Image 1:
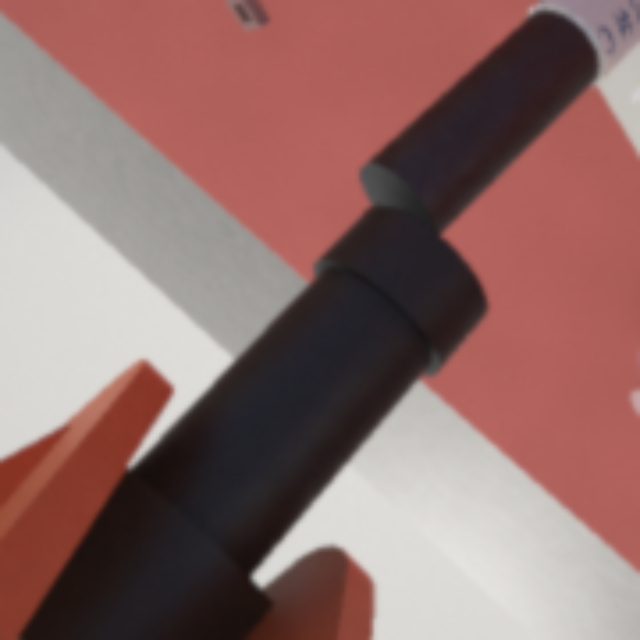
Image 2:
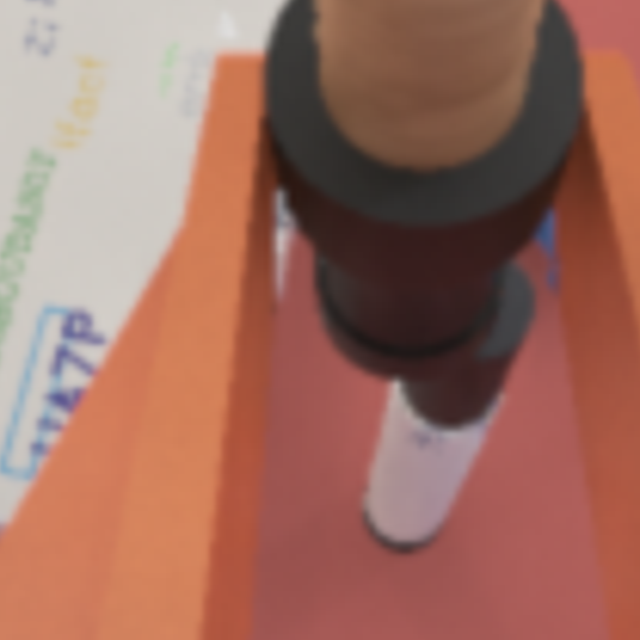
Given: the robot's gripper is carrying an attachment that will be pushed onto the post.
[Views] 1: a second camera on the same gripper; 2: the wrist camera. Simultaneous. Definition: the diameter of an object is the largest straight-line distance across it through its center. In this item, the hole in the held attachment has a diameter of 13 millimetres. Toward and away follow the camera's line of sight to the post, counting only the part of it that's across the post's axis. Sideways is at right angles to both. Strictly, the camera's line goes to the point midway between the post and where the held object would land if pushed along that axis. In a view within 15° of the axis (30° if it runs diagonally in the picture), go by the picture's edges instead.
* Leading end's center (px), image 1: (426, 262)
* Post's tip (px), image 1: (397, 204)
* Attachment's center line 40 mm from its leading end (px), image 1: (174, 540)
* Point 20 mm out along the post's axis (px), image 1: (272, 322)
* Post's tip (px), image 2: (477, 301)
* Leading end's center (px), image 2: (407, 293)
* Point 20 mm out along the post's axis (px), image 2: (500, 236)
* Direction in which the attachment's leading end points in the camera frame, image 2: [0.00, 0.41, 0.91]
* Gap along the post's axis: 2.0 mm
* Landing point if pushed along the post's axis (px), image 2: (406, 299)
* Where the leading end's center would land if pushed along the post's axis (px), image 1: (436, 252)
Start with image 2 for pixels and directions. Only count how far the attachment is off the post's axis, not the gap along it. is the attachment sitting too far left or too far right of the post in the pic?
too far left
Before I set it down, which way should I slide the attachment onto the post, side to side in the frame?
Right
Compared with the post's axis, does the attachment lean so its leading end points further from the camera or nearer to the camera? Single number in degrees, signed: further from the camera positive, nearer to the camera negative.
0.8
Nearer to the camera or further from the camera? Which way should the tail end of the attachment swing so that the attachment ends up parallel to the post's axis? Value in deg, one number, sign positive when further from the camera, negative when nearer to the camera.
0.8
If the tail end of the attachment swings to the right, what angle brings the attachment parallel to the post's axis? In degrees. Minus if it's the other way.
2.5
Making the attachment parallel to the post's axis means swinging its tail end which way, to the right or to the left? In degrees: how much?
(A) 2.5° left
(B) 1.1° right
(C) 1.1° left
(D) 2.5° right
D
